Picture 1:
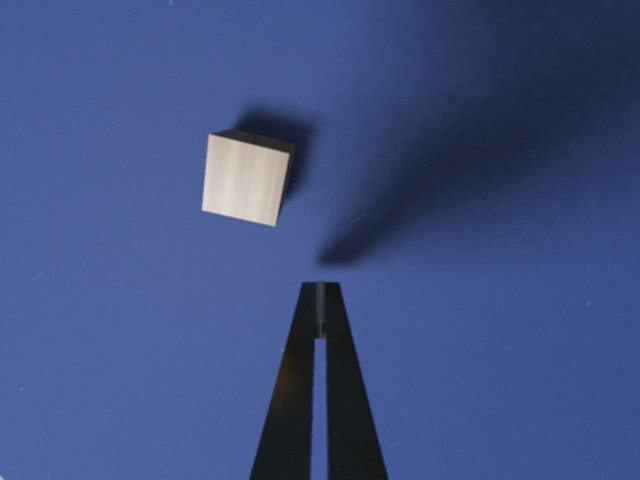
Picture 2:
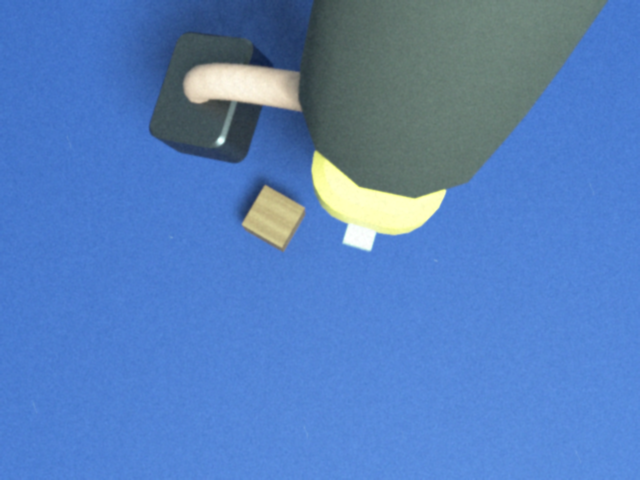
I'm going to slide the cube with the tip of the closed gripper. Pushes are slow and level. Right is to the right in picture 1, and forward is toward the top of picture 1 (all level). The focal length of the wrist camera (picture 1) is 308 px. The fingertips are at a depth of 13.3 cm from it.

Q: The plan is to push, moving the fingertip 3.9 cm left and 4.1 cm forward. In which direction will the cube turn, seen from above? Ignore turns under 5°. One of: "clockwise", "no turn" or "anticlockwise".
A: clockwise

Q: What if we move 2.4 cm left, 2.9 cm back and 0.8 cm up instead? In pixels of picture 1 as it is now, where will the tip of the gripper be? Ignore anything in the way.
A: (265, 352)
